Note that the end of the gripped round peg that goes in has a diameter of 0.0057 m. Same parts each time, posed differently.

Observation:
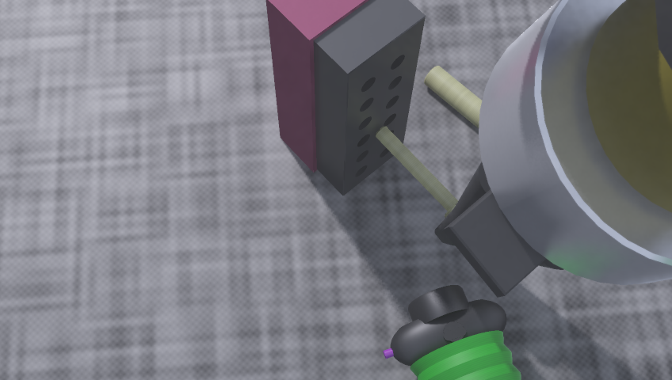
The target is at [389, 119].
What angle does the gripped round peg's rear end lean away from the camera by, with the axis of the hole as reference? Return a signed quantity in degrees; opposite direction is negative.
+7
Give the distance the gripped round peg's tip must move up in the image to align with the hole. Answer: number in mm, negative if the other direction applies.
+6
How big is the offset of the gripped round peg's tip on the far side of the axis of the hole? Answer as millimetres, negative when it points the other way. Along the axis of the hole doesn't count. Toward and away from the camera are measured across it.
-1
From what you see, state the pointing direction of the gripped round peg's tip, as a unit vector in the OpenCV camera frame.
[-0.67, -0.72, 0.18]
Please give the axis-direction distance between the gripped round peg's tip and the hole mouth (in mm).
0 mm

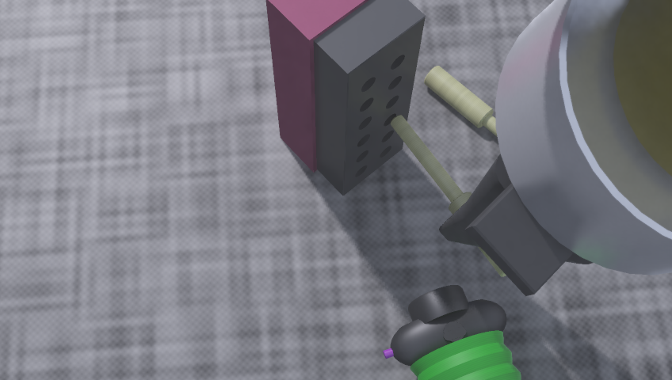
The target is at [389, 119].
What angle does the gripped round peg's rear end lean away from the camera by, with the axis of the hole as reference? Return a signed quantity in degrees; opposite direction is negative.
-3
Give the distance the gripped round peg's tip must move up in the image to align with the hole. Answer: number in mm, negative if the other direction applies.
-2
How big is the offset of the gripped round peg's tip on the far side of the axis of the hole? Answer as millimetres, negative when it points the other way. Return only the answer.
-1
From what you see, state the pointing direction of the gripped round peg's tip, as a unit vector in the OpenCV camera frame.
[-0.55, -0.76, 0.35]
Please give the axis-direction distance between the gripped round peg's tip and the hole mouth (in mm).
2 mm

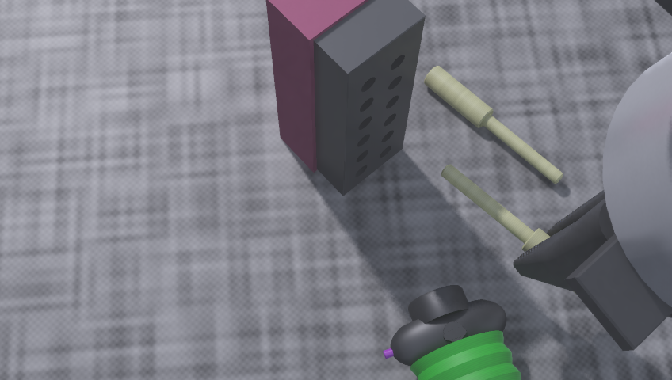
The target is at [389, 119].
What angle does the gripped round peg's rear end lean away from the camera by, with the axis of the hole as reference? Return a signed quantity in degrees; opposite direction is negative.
+3
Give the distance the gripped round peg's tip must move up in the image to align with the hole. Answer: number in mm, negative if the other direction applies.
-1
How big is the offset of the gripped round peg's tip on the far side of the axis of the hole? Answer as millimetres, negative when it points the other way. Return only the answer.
+2
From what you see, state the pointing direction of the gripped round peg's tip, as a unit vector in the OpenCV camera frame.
[-0.73, -0.63, 0.26]
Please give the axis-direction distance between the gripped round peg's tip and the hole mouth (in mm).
29 mm

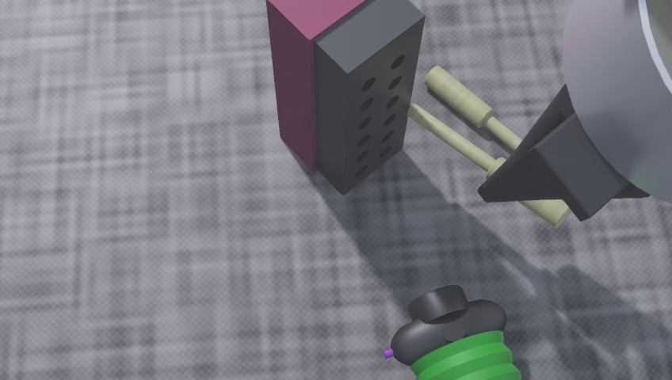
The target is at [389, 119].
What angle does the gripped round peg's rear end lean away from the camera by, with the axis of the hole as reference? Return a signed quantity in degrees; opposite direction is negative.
-2
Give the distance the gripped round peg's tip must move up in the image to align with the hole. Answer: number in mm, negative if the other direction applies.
-9
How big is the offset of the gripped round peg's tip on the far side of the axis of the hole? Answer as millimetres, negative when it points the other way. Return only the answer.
+8
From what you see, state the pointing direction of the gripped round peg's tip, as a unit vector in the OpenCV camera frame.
[-0.74, -0.57, 0.35]
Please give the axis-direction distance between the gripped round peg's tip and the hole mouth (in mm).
0 mm
